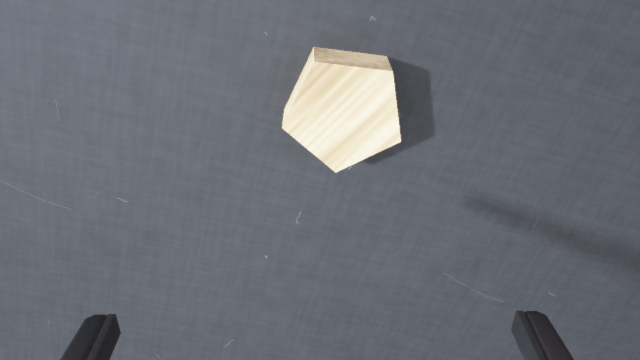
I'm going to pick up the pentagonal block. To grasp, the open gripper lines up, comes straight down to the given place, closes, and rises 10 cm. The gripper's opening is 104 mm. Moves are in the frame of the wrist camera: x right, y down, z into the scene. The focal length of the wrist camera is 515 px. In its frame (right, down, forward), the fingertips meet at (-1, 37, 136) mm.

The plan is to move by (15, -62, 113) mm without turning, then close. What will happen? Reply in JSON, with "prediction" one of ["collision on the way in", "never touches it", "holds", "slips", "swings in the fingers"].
{"prediction": "holds"}

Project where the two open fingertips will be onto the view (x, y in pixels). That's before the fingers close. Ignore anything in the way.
(242, 128) and (457, 127)

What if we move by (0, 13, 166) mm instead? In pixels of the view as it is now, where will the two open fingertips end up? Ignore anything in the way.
(229, 266) and (407, 265)

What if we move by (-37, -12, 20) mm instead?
(23, 265) and (367, 263)

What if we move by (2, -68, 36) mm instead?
(166, 87) and (478, 86)

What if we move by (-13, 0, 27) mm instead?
(111, 298) and (440, 296)

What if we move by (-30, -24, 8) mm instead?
(22, 228) and (394, 226)
